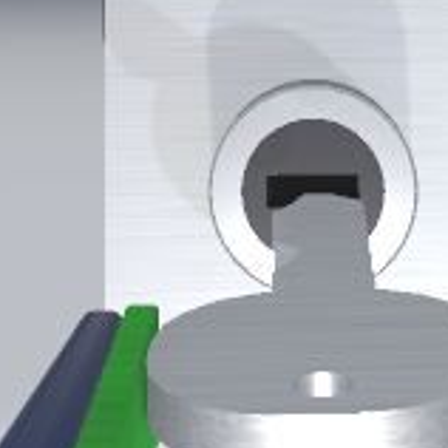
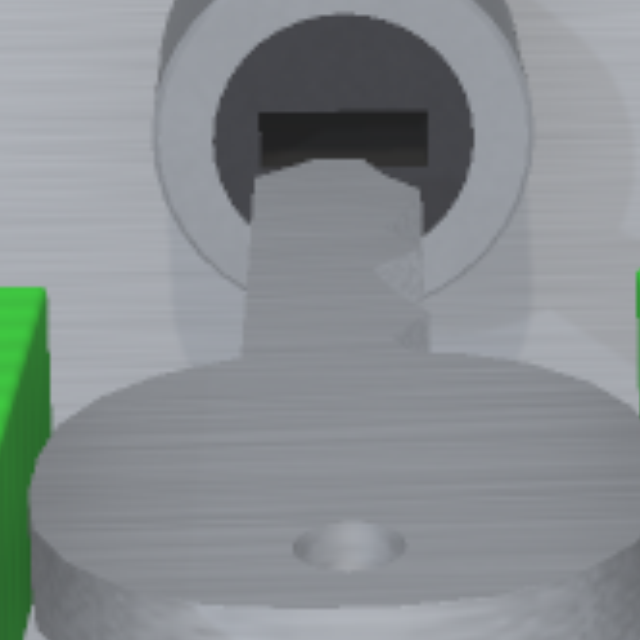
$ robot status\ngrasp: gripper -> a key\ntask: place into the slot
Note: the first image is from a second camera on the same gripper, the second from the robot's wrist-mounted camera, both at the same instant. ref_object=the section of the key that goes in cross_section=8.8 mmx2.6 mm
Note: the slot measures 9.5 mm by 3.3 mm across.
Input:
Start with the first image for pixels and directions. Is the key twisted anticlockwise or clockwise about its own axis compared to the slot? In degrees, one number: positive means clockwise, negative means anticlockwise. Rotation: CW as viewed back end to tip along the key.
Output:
-1

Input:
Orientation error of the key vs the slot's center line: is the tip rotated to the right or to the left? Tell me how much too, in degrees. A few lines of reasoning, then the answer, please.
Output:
Tip at [317, 207]
50 mm back along its center line: [323, 417]
If it were straight, that would be at [315, 317]
The difference has a component of 8.1 px to the right
At about 15.73 px/mm, that's 8.1 / 15.73 = 0.5 mm
Its back end leans asin(0.5 / 50) = 1° that way, so its tip points to the left
Final answer: left, 1 degree

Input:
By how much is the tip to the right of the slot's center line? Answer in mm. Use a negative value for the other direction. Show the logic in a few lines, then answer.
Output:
Tip at [317, 207], slot at [313, 191]
Gap along the axis ≈ 7.5 mm
Pushed straight in, it lands at [317, 197]
Its miss has a component of 4.2 px to the right
Scale that way ≈ 9.73 px/mm
Offset = 4.2 / 9.73 = 0.4 mm
Final answer: +0.4

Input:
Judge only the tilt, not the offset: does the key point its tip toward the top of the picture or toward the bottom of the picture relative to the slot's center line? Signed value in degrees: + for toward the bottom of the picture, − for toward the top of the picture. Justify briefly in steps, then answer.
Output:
Tip at [317, 207]
50 mm back along its center line: [323, 417]
If it were straight, that would be at [315, 317]
The difference has a component of 100.7 px toward the bottom of the picture
At about 16.13 px/mm, that's 100.7 / 16.13 = 6.2 mm
Its back end leans asin(6.2 / 50) = 7° that way, so its tip points toward the top of the picture
Final answer: -7
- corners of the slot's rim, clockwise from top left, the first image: [266, 175], [359, 174], [359, 207], [267, 208]
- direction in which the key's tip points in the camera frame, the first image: [0.00, -0.04, 1.00]
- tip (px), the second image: [338, 183]
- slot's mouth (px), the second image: [343, 139]
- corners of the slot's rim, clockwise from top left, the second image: [258, 112], [427, 109], [427, 166], [259, 168]
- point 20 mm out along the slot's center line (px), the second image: [352, 302]
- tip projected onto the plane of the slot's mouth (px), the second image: [335, 128]

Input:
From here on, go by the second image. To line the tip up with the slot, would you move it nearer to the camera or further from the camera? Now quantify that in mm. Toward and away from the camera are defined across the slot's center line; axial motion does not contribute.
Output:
further, 0.7 mm

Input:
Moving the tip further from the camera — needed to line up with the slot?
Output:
yes
